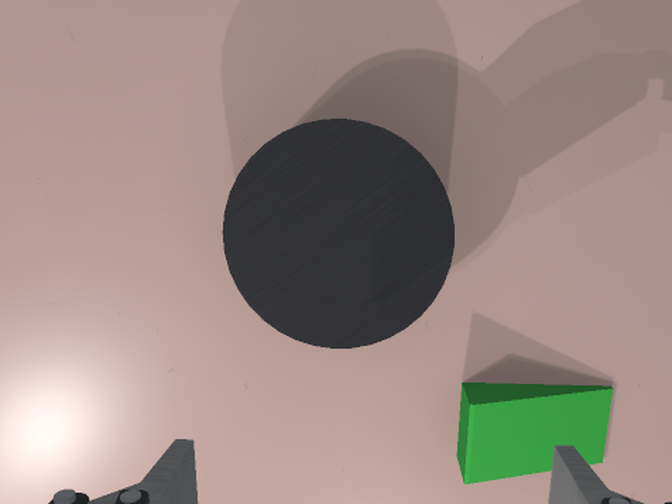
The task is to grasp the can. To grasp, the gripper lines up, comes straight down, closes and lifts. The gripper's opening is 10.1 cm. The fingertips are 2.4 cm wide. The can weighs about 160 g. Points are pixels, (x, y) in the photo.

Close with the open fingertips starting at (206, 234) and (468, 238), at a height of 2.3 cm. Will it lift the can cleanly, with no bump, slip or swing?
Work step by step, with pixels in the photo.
Way in: clear.
The fingers overlap it by 1.2 cm from their tips.
Width at the pads: 8.4 cm
Once gripped, the pads press on it head-on.
Weight: about 160 g
Center of mass: (340, 231), 0.1 cm horizontally from the middle of where it's gripped
The pads can hold that.
Answer: Yes
